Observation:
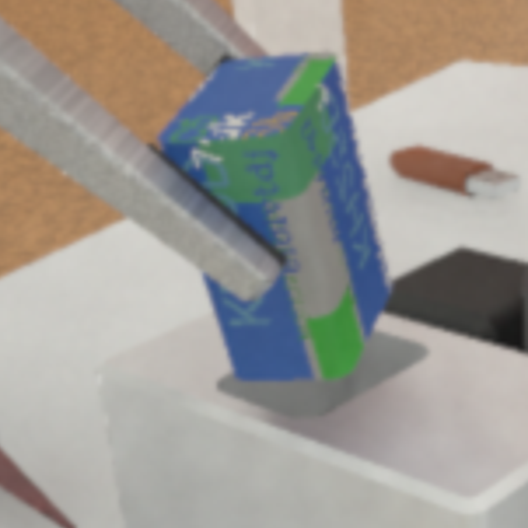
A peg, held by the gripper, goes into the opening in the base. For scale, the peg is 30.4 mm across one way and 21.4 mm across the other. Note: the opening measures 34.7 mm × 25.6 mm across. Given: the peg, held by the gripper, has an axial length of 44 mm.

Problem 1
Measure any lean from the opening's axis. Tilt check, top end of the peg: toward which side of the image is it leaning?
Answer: Left
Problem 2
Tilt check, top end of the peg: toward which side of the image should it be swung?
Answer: Right
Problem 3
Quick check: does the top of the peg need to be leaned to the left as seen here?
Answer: No.
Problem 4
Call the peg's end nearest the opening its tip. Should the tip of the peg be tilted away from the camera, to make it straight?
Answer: No
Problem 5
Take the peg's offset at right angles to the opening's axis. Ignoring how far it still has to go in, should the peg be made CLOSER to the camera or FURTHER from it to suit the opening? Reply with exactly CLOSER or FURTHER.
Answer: FURTHER
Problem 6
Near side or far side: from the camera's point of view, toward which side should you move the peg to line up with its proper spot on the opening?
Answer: Far side
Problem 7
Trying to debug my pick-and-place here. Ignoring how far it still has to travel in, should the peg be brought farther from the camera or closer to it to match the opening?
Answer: Farther
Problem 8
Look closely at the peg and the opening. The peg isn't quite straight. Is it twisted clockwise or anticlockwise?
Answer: anticlockwise
